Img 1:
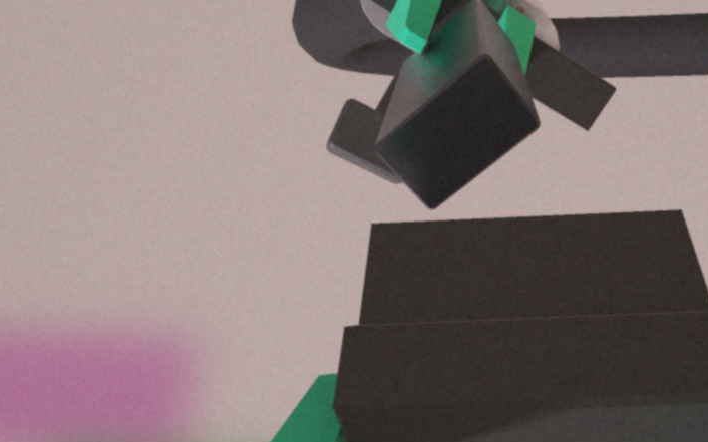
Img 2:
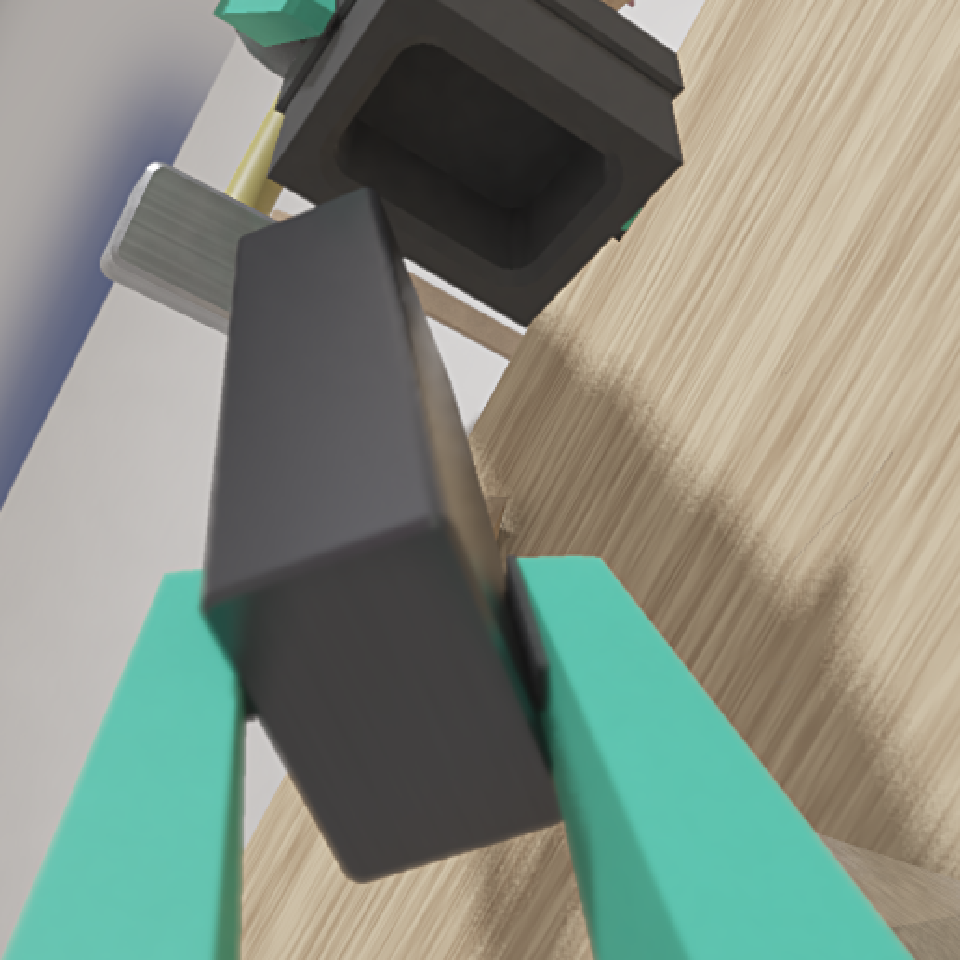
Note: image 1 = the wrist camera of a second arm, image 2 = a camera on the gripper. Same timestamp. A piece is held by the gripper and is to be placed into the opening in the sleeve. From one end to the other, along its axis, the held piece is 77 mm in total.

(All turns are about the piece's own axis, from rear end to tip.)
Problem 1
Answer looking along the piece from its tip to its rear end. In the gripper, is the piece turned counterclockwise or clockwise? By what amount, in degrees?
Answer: 21° clockwise

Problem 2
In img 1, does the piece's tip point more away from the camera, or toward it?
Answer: toward

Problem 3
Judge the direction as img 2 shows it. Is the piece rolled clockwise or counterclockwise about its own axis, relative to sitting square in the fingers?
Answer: counterclockwise
